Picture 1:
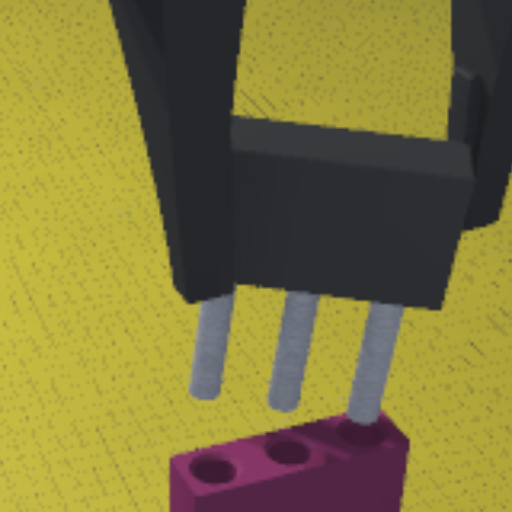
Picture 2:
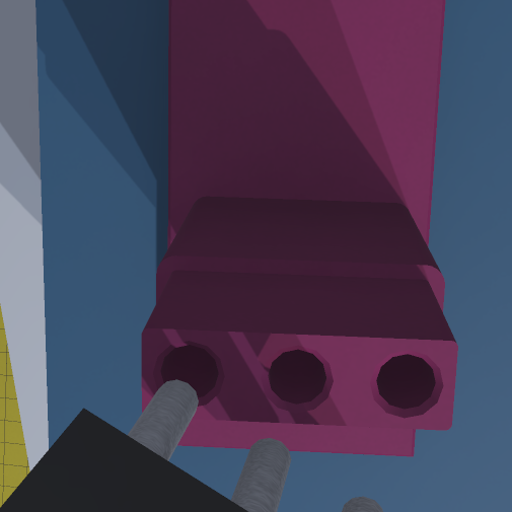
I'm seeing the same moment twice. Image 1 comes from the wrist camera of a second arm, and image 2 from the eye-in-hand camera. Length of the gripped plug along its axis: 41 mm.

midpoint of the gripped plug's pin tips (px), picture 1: (282, 403)
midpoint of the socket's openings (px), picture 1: (290, 449)
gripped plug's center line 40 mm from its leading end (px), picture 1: (330, 151)
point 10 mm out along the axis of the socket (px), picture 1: (294, 393)
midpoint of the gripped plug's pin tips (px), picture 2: (269, 457)
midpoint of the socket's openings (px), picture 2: (297, 379)
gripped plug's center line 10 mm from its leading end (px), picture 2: (254, 505)
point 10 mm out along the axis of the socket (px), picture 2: (296, 419)
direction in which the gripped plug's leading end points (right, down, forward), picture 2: [0.17, -0.22, 0.96]
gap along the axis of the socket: 2 mm
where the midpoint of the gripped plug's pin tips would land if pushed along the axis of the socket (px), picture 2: (270, 448)
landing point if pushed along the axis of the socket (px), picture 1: (281, 415)
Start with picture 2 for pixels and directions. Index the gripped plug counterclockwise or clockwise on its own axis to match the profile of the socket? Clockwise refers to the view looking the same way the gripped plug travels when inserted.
counterclockwise
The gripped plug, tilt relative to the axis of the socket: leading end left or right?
right
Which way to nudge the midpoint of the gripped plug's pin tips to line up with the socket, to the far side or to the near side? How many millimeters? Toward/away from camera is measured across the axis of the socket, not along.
near side, 9 mm
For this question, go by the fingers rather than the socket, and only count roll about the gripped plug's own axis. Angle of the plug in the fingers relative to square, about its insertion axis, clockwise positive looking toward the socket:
+29°
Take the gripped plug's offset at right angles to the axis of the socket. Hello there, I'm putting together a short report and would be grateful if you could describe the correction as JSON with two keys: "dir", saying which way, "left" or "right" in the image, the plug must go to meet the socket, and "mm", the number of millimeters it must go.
{"dir": "right", "mm": 3}
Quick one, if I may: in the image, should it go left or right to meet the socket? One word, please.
right
